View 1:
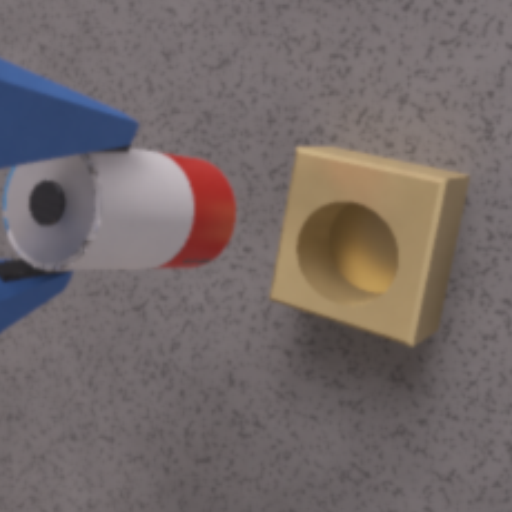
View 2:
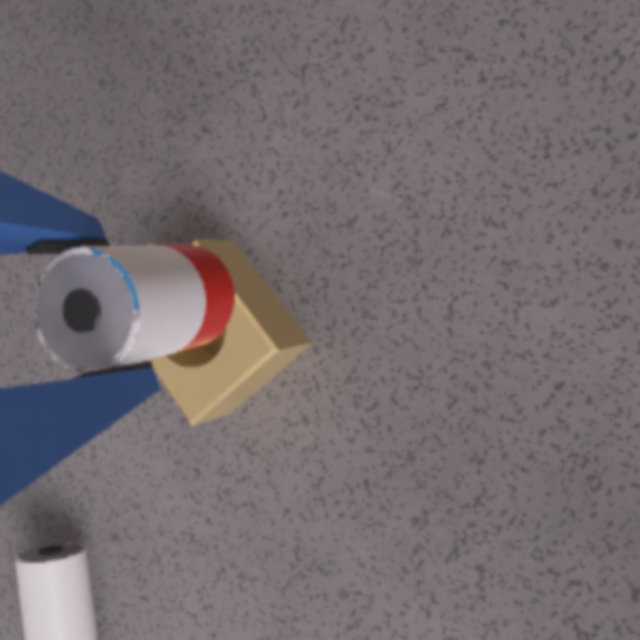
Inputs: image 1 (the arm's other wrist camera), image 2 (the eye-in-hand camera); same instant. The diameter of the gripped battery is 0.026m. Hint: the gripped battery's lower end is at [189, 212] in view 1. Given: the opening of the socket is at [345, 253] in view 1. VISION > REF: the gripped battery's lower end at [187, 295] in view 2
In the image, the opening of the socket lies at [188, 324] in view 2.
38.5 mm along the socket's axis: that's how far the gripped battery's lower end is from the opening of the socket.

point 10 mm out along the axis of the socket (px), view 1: [331, 257]
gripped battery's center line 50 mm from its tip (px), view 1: [48, 203]
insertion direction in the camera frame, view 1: [0.60, 0.00, 0.80]
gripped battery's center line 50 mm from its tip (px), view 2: [83, 310]
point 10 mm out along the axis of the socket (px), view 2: [170, 327]
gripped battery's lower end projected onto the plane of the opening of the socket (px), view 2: [258, 288]
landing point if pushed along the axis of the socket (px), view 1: [259, 202]
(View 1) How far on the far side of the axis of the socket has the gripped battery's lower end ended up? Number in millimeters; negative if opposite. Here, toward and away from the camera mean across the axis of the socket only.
20
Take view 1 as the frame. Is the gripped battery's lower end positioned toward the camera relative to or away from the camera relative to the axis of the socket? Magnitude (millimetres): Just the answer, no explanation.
away, 20 mm
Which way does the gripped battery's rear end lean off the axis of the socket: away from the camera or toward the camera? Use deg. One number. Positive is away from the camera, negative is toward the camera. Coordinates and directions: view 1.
2
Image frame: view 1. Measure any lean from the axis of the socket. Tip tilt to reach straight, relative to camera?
2° away from the camera.
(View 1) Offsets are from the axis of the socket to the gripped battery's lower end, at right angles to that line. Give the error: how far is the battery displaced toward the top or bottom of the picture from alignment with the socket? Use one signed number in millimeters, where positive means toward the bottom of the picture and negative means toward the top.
-17 mm
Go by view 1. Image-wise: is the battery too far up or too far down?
Too far up
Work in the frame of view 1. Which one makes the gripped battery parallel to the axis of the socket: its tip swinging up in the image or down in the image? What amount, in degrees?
up, 7 degrees
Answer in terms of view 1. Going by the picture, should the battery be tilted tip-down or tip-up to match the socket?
tip-up
